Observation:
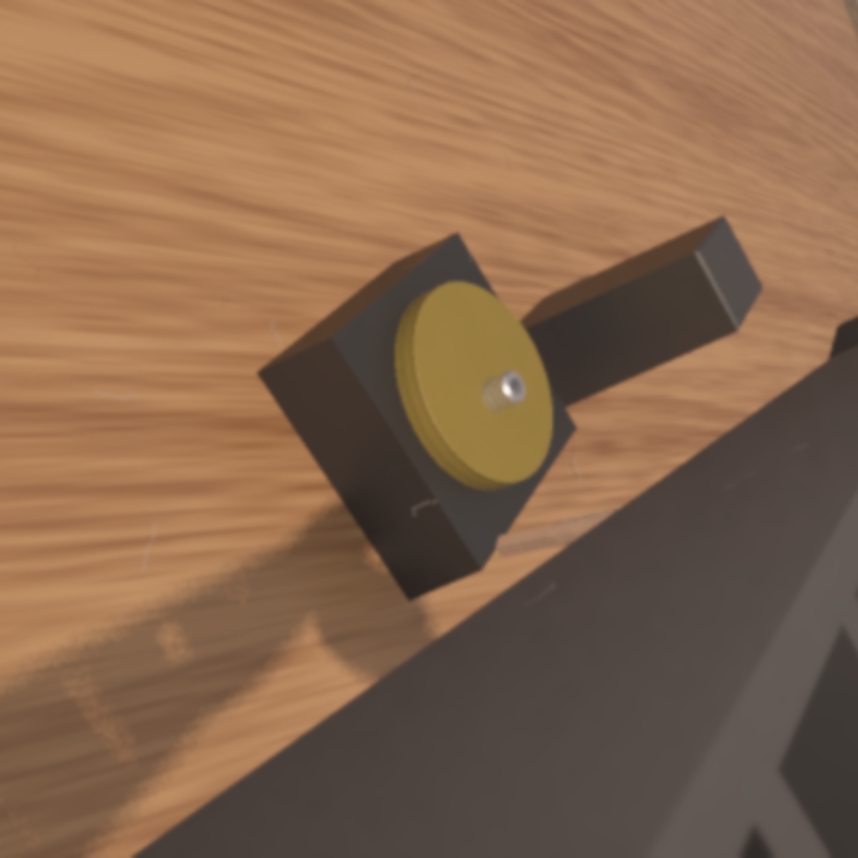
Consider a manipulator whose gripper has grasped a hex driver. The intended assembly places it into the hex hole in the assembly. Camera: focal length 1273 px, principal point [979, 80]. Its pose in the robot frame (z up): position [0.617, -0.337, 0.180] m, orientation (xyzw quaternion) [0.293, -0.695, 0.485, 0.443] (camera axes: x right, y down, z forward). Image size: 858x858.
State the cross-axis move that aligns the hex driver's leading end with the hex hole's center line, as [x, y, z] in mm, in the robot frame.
[-2.8, -51.1, 0.0]

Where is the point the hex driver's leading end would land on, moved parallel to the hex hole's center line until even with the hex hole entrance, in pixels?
[378, 599]

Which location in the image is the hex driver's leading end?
[504, 545]

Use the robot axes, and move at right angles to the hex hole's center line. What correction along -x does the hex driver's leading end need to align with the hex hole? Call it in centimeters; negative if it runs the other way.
0.3

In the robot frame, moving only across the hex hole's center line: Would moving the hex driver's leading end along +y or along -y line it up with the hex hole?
-y

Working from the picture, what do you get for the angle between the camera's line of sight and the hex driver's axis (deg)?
38

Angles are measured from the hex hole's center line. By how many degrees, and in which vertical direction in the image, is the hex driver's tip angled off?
6° up

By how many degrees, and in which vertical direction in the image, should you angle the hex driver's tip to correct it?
6° down

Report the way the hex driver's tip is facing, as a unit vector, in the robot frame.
[-0.05, -0.34, -0.94]

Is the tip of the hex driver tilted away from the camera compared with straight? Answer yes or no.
yes

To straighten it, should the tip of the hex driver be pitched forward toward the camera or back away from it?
The tip should be pitched forward toward the camera.

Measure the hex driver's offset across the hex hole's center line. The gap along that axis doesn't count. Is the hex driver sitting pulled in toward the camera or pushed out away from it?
Pulled in toward the camera, 47 mm.

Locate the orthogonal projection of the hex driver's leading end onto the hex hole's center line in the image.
[614, 341]

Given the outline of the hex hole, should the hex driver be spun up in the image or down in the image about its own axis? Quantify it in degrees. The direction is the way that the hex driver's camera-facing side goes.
Unclear from this view: probably between 18° up and 24° down. I'd look again from closer, or from another side.

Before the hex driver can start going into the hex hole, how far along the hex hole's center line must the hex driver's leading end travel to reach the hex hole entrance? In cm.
1.9 cm

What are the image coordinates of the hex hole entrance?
[515, 385]
